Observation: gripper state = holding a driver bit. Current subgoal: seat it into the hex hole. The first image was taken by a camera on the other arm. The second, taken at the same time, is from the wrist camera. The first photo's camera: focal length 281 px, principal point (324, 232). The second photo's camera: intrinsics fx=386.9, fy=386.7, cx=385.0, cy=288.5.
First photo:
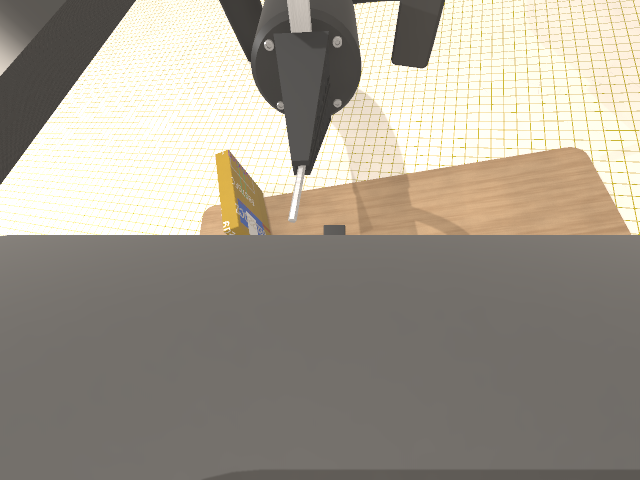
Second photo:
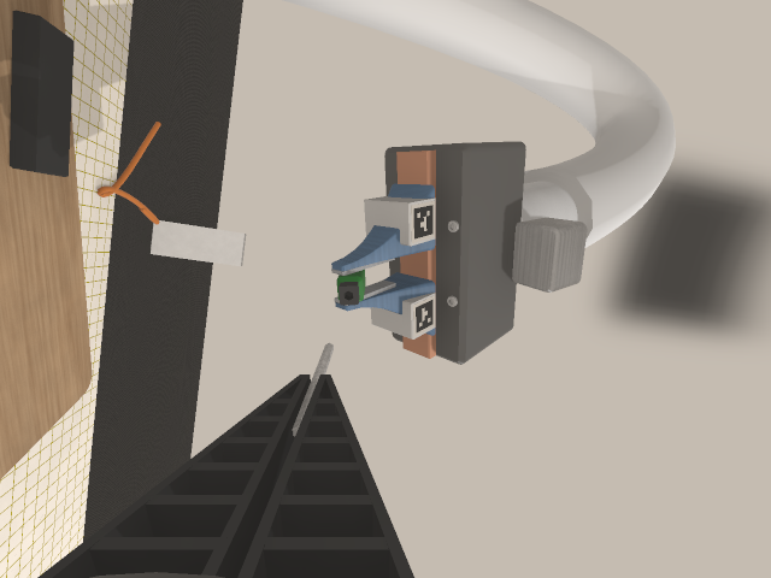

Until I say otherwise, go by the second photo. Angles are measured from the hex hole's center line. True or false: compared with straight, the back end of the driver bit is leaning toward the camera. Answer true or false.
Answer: true
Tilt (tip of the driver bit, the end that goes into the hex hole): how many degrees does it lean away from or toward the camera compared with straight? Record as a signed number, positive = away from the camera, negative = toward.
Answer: 5°
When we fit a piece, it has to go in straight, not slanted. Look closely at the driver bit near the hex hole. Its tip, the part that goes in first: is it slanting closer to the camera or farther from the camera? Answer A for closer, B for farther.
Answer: B
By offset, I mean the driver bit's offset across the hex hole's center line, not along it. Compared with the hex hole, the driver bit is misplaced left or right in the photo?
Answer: Left
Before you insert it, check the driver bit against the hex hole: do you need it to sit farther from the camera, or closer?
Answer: Closer
